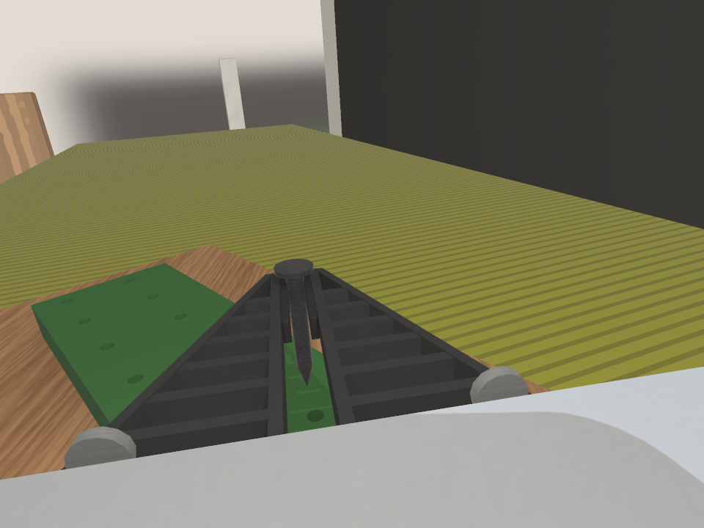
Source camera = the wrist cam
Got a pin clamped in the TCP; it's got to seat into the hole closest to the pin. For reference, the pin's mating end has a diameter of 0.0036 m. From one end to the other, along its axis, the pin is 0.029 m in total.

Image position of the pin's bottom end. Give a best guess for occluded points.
[307, 384]
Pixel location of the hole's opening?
[315, 415]
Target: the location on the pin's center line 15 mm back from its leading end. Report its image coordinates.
[300, 327]
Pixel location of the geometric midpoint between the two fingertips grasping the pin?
[295, 280]
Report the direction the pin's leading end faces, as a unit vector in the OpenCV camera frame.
[0.06, 0.92, 0.38]
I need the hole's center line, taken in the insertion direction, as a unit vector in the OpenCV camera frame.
[0.06, 0.92, 0.38]
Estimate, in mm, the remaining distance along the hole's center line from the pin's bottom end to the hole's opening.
9.2 mm
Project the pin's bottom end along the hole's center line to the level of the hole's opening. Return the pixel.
[310, 416]
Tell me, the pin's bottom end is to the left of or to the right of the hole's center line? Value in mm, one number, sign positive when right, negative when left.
-1.2
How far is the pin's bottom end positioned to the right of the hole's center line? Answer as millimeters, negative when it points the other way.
-1.2
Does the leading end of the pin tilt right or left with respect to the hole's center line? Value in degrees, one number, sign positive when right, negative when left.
0
